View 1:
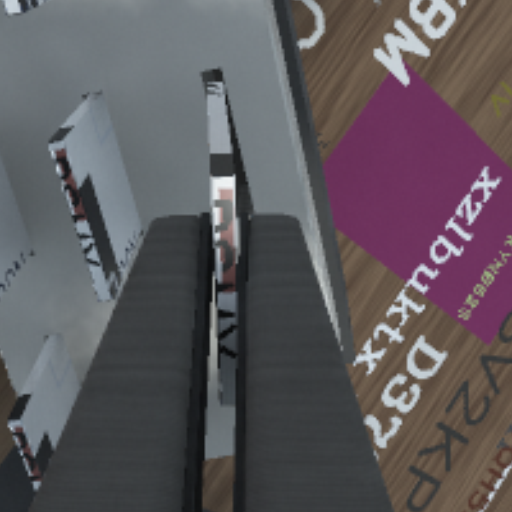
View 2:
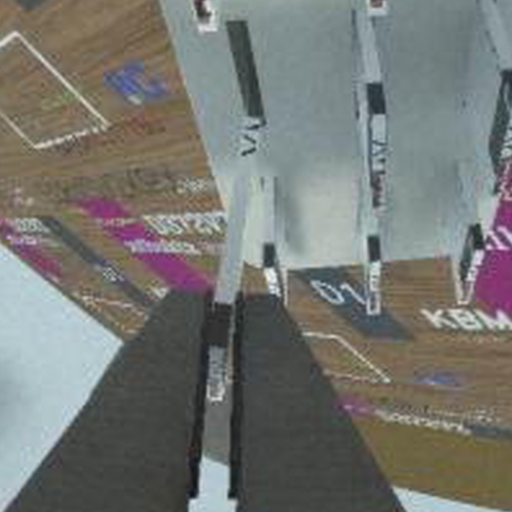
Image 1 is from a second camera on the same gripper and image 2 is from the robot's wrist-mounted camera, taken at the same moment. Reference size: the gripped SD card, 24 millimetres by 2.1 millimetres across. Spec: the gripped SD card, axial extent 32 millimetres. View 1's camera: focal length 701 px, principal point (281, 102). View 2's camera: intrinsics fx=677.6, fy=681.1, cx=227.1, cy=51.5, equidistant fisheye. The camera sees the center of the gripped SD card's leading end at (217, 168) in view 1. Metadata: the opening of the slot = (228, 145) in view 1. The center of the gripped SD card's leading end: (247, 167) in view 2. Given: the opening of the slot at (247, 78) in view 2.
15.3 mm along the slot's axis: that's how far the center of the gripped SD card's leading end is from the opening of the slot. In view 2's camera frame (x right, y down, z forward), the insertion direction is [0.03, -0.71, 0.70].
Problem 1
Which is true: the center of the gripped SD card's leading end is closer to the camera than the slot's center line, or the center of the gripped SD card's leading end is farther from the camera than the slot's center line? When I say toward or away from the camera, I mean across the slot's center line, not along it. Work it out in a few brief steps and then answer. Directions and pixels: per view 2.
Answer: View 2: leading end at (247, 167), slot at (247, 78)
View 1: leading end at (217, 168), slot at (228, 145)
Let g be the gap along the axis, d the offset away from view 2's camera, and s the offset to the right in view 2
s ≈ 0.3 mm
In view 2 it looks 13.1 mm out along the axis: 0.74 g + 0.68 d = 13.1
In view 1 it looks 3.2 mm out along the axis: 0.37 g - 0.9 d + 0.22 s = 3.2
Solving: g = 15.2 mm, d = 2.8 mm
=> farther
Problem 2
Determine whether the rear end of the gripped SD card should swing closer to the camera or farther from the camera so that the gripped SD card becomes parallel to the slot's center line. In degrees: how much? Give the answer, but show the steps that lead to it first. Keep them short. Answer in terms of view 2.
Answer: If it were straight, the gripped SD card would be seen about 55° from end-on
It's seen about 56° from end-on
Its rear end leans 56 - 55 = 1° farther from the camera, so its leading end points closer to the camera
=> closer, 1°
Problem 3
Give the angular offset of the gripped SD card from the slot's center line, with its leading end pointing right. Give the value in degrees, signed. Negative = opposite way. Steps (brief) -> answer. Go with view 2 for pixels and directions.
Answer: Leading end at (247, 167)
30 mm back along its center line: (218, 362)
If it were straight, that would be at (243, 362)
The difference has a component of 26.0 px left
At about 8.08 px/mm, that's 26.0 / 8.08 = 3.2 mm
Its rear end leans asin(3.2 / 30) = 6° that way, so its leading end points right
=> 6
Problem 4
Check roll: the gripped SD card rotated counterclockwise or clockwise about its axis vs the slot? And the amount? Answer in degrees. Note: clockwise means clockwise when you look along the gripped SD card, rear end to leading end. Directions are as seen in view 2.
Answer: clockwise, 11°
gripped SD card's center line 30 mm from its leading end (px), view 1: (226, 285)
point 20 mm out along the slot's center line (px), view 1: (218, 201)
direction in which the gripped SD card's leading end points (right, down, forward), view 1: [-0.11, -0.28, 0.95]
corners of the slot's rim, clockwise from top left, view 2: (224, 21), (246, 18), (267, 126), (248, 127)
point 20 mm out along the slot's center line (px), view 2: (245, 183)
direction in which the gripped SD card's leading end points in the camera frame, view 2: [0.14, -0.72, 0.68]
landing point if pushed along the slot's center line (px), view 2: (249, 89)
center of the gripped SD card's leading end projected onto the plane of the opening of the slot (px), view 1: (225, 129)
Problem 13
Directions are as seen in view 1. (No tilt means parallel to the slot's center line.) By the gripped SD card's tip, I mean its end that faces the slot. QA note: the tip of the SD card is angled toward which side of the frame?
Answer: Left
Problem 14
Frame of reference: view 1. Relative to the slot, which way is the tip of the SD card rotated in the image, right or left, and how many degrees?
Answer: Left, 6 degrees
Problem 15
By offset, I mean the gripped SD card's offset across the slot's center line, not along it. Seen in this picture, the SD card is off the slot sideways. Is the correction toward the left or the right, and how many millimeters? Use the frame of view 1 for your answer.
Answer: Toward the right, 0.9 mm
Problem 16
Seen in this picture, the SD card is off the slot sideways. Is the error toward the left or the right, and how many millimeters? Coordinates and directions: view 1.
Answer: Toward the left, 0.9 mm
